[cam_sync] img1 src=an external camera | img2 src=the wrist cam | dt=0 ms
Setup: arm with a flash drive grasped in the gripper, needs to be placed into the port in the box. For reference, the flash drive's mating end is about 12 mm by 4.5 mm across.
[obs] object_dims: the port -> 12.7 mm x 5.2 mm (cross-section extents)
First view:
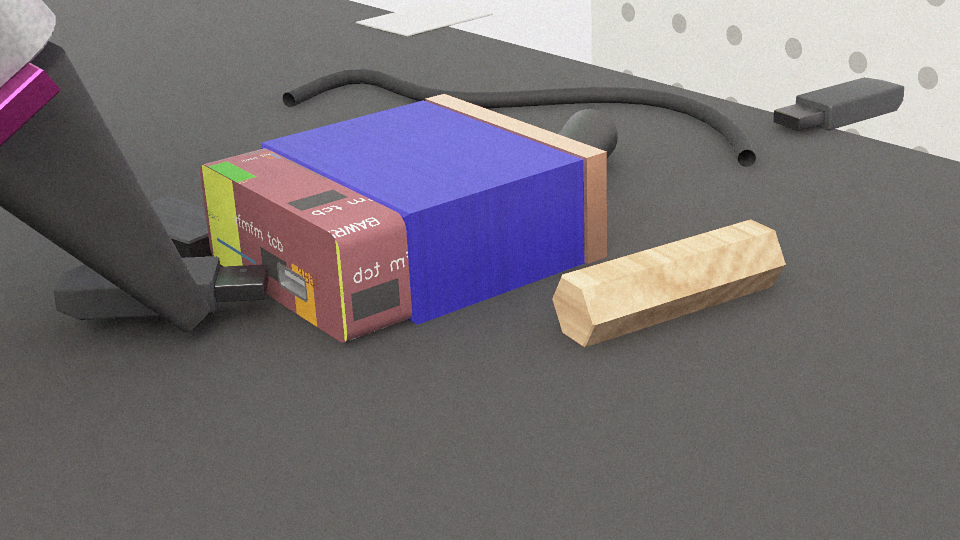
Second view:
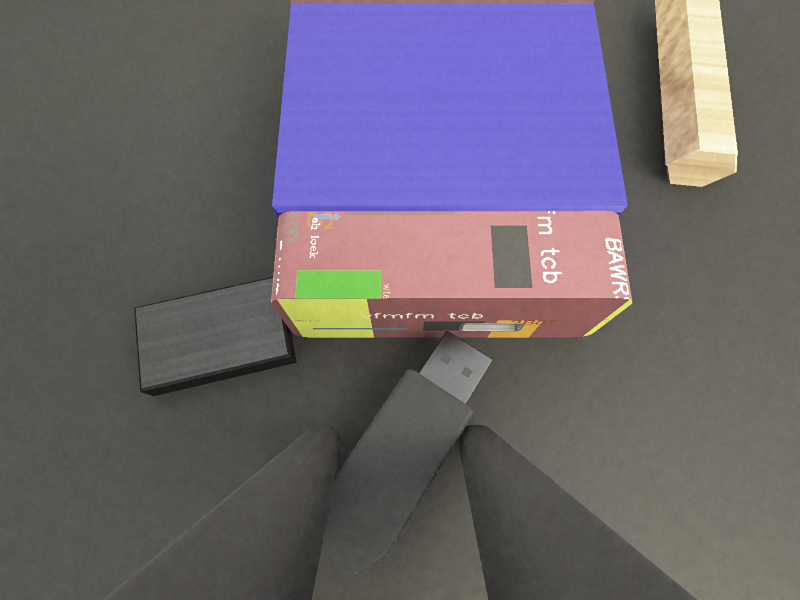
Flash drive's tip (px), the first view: (266, 281)
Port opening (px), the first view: (292, 282)
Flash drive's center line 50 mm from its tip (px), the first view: (62, 291)
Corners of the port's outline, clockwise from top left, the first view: (278, 264), (304, 280), (306, 299), (280, 283)
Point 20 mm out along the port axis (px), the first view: (219, 305)
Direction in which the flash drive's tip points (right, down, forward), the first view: [1.00, -0.05, 0.05]
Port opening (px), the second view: (491, 327)
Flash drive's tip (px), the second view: (468, 347)
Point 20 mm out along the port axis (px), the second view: (496, 417)
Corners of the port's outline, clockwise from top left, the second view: (464, 324), (521, 324), (516, 330), (461, 330)
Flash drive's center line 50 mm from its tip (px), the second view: (336, 553)
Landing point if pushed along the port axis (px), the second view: (467, 327)
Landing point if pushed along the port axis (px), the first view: (281, 276)
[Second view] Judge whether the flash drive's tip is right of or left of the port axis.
Left
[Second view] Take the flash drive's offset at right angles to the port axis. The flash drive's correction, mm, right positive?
5 mm
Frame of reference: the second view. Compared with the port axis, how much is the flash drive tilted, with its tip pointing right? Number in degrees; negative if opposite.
33
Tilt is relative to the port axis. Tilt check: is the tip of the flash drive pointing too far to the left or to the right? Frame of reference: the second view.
right
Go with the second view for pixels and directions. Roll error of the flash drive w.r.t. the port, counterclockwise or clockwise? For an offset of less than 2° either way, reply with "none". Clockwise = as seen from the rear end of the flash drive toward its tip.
none
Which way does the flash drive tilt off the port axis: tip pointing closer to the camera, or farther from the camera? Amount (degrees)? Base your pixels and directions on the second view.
Farther, 7°
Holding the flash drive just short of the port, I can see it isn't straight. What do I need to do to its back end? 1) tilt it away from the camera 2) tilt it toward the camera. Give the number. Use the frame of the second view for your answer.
1
